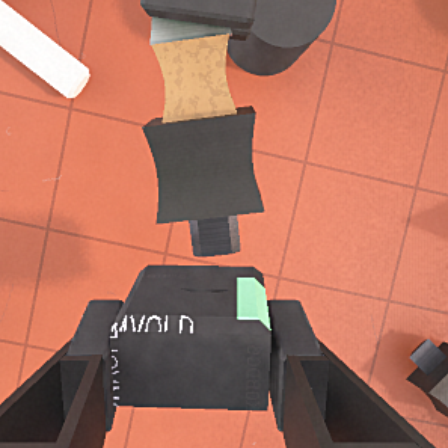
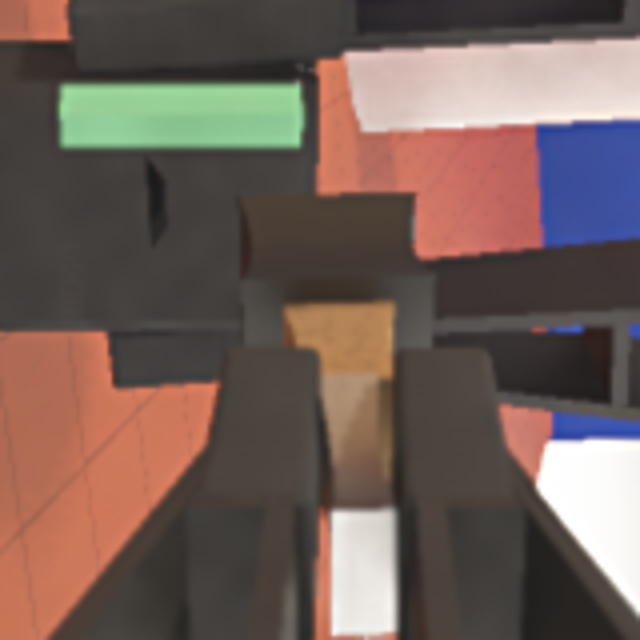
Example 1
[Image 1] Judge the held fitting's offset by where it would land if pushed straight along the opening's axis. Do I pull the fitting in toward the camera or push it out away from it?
Push it out away from the camera, 15.8 mm.
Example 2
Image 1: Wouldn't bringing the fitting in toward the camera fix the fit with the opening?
No
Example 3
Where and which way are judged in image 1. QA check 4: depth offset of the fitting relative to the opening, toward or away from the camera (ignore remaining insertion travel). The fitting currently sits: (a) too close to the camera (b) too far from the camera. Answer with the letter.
a
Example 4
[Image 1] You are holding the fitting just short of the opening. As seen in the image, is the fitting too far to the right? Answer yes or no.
Yes
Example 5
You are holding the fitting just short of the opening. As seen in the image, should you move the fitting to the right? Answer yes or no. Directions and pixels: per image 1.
No
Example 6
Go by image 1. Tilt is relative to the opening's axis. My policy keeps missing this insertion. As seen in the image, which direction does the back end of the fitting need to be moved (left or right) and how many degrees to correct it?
Right, 7.3 degrees
